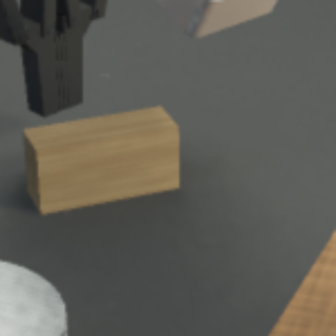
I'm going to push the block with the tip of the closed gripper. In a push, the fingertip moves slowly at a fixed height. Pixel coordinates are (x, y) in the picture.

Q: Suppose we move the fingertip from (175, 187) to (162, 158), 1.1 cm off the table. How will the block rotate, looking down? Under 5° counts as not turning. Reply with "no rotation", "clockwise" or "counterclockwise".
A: counterclockwise
